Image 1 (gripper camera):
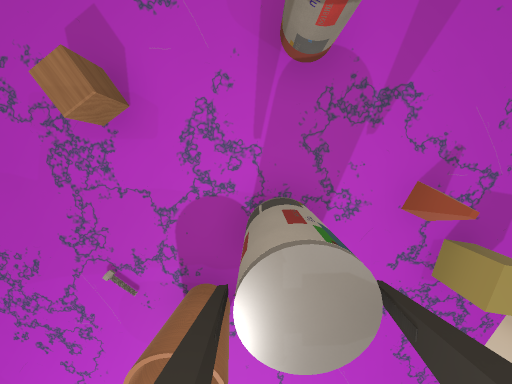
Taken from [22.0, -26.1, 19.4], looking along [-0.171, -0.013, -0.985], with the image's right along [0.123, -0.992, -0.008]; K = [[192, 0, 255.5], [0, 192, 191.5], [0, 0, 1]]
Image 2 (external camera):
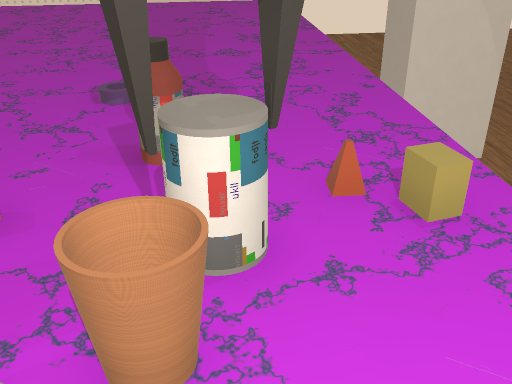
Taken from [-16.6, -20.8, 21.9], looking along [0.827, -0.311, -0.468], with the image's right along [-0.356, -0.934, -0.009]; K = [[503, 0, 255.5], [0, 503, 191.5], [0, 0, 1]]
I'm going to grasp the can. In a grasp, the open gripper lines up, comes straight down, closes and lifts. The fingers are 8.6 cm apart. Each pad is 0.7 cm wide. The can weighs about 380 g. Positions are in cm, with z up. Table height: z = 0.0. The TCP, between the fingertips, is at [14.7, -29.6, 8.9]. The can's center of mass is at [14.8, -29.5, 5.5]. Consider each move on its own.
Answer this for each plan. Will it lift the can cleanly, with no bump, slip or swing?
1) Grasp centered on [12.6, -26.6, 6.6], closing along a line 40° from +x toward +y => No
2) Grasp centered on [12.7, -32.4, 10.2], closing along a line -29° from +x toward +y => No
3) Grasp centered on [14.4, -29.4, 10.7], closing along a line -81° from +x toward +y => Yes
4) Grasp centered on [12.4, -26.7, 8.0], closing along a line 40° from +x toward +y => No
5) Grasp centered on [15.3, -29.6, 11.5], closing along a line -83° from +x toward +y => No
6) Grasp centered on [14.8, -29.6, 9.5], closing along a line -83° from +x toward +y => Yes
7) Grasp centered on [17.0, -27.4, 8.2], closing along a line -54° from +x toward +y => No
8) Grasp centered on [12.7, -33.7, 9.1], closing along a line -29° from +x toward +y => No
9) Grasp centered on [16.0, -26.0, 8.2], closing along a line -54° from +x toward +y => No
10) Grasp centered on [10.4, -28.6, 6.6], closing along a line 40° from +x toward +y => No
